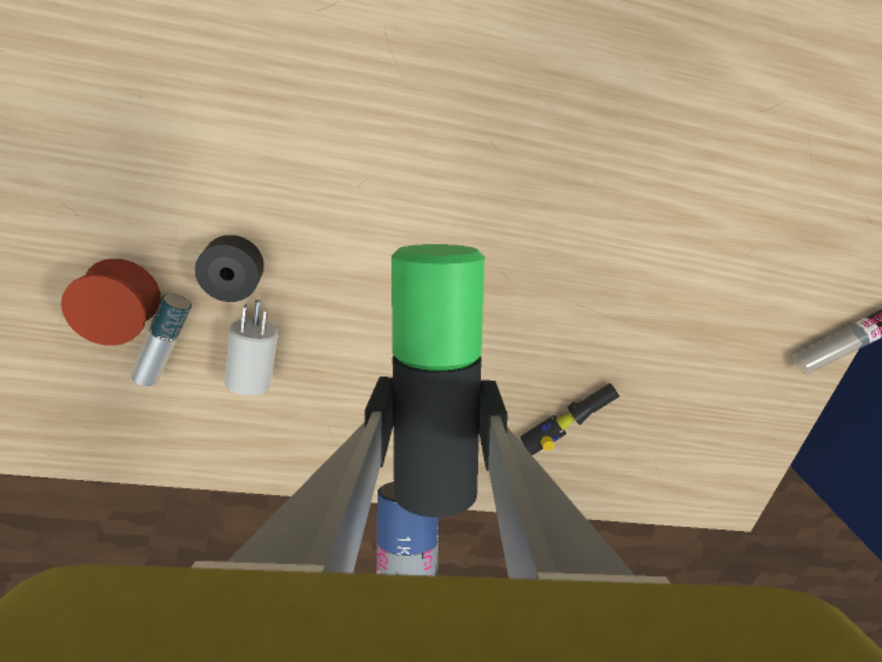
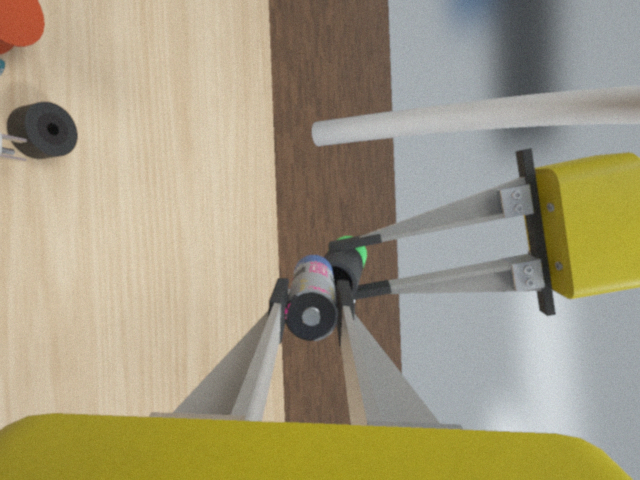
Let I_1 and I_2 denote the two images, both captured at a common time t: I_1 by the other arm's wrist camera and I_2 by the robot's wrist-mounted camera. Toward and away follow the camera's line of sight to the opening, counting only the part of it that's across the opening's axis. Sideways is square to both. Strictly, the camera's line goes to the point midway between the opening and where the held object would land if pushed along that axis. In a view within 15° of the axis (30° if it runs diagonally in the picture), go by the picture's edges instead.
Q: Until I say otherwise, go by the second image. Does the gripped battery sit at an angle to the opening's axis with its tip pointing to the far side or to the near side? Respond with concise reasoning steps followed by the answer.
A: Tip at [313, 273]
50 mm back along its center line: [312, 300]
If it were straight, that would be at [291, 304]
The difference has a component of 13.4 px to the near side
At about 2.13 px/mm, that's 13.4 / 2.13 = 6.3 mm
Its rear end leans asin(6.3 / 50) = 7° that way, so its tip points to the far side
Final answer: far side

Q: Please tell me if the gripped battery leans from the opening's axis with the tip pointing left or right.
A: left

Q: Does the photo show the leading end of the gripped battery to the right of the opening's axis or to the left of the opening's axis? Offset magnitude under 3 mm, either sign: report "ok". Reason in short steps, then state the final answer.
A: Tip at [313, 273], opening at [333, 284]
Gap along the axis ≈ 4.7 mm
Pushed straight in, it lands at [314, 270]
Its miss has a component of 22.7 px left
Scale that way ≈ 1.77 px/mm
Offset = 22.7 / 1.77 = 12.8 mm
Final answer: left

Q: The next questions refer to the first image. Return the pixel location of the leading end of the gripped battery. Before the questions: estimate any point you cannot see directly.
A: [408, 490]

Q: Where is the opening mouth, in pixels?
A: [435, 492]

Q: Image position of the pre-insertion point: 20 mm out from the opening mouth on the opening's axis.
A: [435, 545]

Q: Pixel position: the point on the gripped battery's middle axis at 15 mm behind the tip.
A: [407, 532]

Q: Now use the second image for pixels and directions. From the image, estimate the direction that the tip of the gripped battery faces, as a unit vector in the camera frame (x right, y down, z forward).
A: [0.00, -0.14, 0.99]

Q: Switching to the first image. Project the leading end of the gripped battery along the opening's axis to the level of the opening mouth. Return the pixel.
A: [408, 477]
